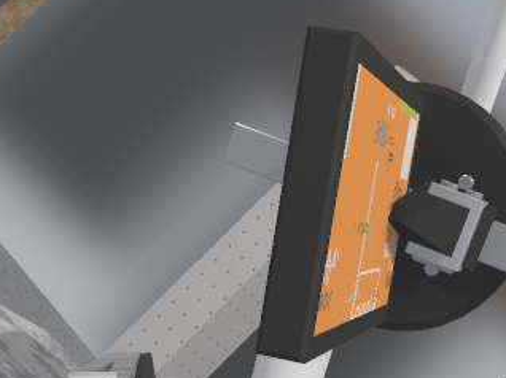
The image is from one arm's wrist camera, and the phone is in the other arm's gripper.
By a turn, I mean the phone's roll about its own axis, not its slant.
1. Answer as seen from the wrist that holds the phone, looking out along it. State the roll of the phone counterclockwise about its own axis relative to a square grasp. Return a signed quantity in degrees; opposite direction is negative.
-11

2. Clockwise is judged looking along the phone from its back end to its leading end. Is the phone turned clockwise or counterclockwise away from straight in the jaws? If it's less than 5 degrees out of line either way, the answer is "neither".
clockwise

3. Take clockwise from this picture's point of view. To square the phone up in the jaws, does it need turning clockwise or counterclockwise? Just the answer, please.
clockwise

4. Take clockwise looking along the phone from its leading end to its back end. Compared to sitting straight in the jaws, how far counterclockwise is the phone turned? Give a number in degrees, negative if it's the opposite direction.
11
